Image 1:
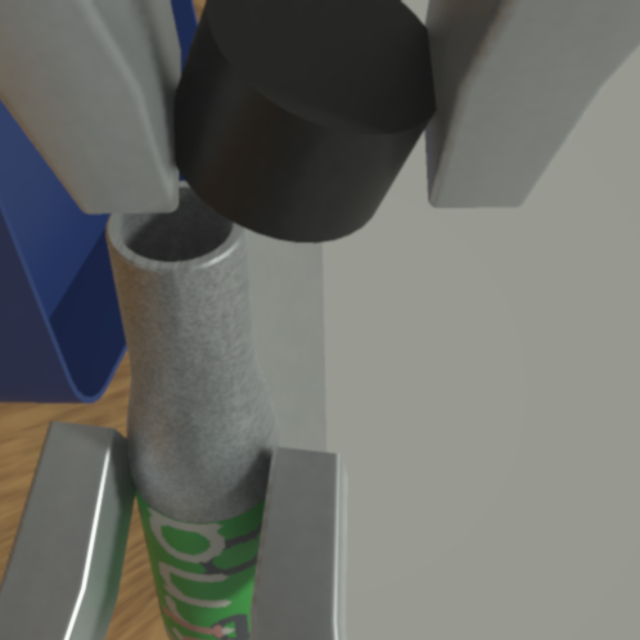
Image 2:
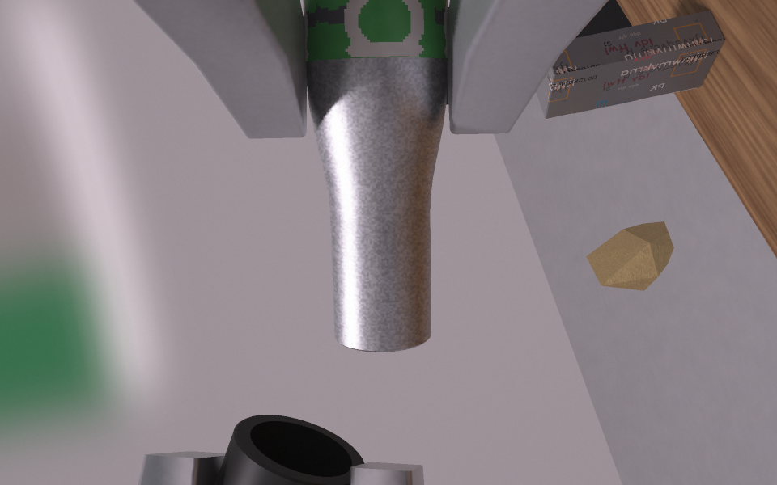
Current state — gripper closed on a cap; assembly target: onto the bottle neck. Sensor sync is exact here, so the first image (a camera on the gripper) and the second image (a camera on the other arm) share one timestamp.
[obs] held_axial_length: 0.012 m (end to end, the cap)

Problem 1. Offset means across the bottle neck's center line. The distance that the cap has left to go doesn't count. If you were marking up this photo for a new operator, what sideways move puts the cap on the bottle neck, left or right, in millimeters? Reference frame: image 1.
Left, 9.4 mm
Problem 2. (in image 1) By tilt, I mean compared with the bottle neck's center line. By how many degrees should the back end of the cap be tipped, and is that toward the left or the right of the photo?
19.3°, toward the left.
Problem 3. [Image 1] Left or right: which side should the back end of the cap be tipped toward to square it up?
Left
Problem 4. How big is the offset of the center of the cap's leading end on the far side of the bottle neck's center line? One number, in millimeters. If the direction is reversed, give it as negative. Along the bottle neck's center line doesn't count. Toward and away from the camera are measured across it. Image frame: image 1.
-8.6
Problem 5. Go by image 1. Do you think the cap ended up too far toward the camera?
Yes
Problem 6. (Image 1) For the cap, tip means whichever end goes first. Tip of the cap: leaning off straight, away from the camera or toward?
Away
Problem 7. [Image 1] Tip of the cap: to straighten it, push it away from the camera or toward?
Toward
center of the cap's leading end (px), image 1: (277, 155)
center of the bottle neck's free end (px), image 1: (176, 223)
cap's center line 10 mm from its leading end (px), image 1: (318, 64)
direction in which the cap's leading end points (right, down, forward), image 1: [-0.34, 0.52, 0.78]
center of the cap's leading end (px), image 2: (301, 447)
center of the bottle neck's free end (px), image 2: (382, 335)
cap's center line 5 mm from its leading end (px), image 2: (289, 480)
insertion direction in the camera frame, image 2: [-0.02, -0.98, -0.20]
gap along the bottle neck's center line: 13.5 mm
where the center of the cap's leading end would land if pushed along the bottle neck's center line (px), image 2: (297, 352)
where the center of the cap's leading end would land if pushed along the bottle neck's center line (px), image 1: (281, 276)
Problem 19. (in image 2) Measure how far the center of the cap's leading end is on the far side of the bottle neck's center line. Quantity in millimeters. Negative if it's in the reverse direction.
-5.2
